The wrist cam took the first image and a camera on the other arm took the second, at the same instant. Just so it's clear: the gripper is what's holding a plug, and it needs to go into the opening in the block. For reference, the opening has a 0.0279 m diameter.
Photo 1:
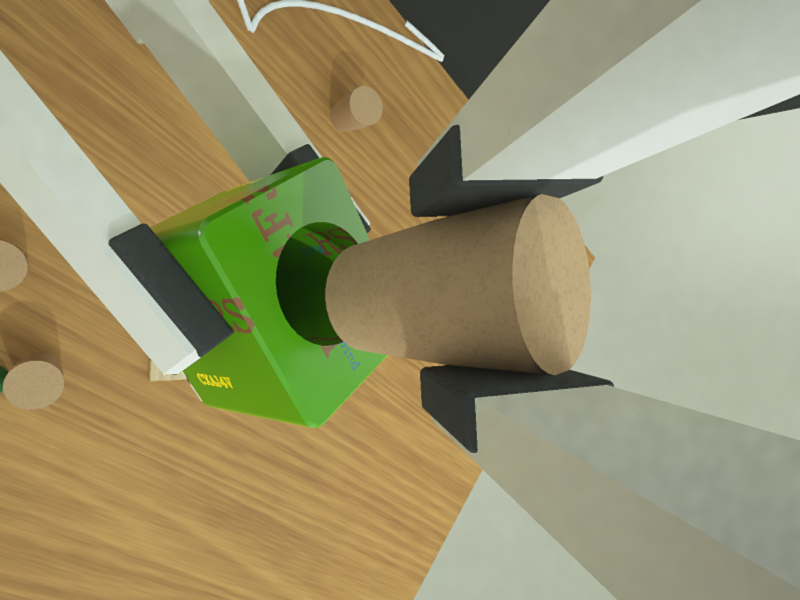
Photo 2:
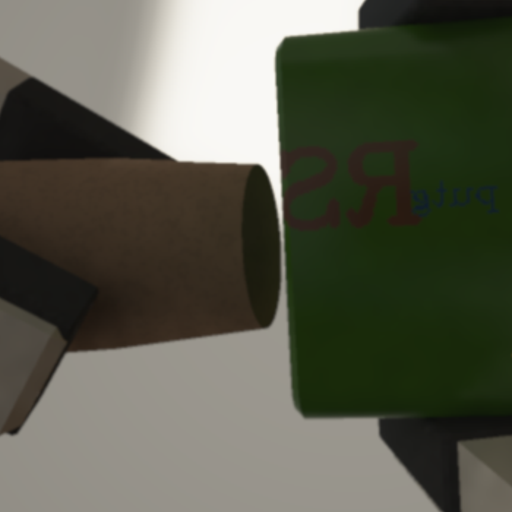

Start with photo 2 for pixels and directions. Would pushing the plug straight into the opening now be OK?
Not yet. Move the plug 0.7 mm up in the image and 4.5 mm closer to the camera. Then slide it straight in.
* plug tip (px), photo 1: [366, 297]
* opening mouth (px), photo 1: [327, 283]
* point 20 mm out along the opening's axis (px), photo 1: [394, 277]
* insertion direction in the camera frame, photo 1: [-0.75, 0.04, 0.66]
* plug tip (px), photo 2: [263, 245]
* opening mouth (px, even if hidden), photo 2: [322, 238]
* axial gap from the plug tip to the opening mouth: 9.1 mm
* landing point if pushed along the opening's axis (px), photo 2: [328, 242]
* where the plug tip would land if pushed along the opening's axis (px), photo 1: [338, 298]
